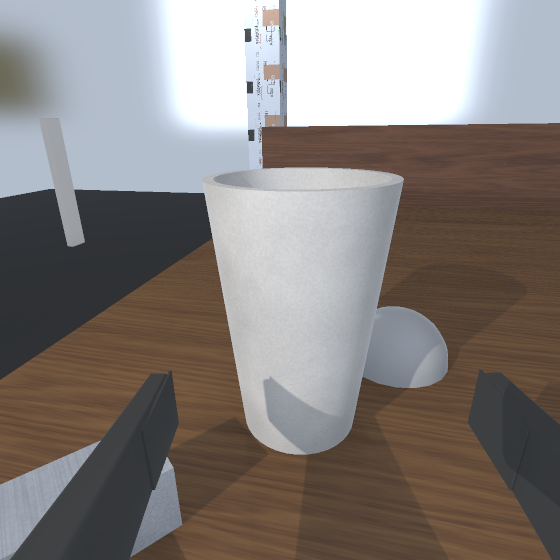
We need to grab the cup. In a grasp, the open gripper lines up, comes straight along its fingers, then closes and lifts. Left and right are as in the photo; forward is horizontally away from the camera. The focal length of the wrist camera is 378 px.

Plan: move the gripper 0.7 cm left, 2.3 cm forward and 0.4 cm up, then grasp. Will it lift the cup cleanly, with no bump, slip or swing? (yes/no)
no

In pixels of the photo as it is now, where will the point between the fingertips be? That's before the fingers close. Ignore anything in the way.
(294, 339)

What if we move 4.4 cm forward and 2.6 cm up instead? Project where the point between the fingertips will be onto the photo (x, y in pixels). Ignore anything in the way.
(312, 252)

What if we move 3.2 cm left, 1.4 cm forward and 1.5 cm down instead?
(215, 409)

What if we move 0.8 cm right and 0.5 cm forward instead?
(351, 385)

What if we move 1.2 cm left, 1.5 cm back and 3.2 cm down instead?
(280, 537)

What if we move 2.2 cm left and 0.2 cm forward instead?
(241, 391)

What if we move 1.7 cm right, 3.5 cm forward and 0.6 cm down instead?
(359, 344)

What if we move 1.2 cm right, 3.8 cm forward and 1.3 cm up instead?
(348, 292)

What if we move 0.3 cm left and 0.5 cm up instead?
(312, 380)
